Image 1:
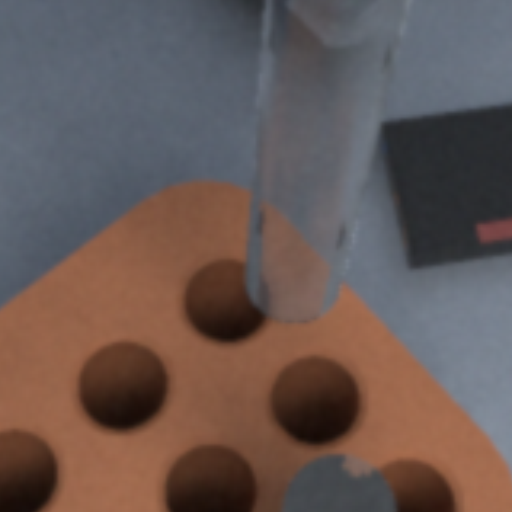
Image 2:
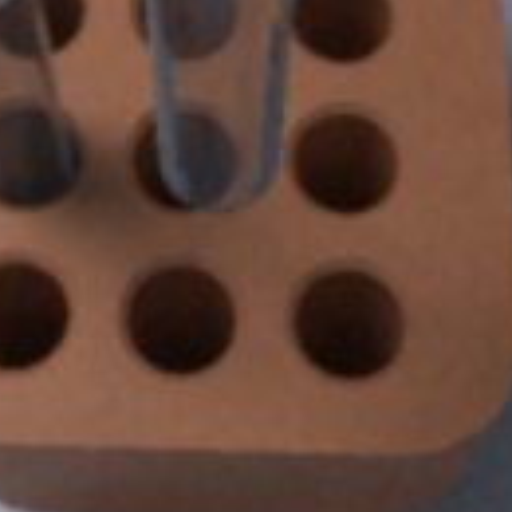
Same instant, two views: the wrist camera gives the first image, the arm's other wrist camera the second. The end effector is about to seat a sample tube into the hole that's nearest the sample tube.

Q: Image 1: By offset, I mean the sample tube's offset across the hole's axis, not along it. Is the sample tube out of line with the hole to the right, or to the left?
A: left

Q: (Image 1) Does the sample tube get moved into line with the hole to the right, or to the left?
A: right
